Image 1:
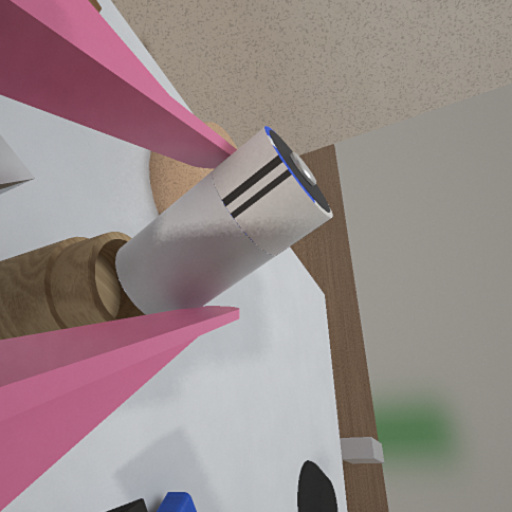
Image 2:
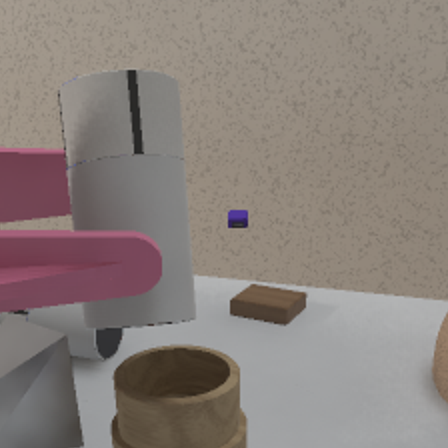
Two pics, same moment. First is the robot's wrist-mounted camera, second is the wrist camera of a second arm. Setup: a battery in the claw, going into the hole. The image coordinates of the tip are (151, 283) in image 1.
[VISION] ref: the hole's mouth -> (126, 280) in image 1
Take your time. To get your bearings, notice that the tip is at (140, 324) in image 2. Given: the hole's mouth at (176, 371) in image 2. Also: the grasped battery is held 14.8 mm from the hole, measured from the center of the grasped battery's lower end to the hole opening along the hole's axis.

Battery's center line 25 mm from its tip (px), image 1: (219, 232)
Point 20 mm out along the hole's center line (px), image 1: (180, 267)
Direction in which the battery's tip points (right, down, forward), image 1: [-0.75, 0.54, 0.38]
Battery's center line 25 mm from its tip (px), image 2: (130, 210)
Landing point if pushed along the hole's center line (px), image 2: (145, 380)
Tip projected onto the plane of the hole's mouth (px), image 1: (110, 293)
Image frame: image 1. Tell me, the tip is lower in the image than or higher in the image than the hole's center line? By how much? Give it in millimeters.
3 mm lower
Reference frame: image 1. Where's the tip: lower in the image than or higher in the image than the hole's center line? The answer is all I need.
Lower
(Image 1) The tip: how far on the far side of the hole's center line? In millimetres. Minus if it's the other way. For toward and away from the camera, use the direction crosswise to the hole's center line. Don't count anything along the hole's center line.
-8
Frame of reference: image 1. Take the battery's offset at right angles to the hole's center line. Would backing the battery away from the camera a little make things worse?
No
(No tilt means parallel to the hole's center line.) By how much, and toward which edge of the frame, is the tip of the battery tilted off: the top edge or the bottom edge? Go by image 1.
20° toward the bottom edge
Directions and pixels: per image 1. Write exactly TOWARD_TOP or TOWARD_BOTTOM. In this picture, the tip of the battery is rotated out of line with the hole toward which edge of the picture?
TOWARD_BOTTOM
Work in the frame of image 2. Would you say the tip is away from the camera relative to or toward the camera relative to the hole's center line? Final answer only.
Toward
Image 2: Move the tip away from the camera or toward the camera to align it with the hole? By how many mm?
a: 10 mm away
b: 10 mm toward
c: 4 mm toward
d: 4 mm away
d
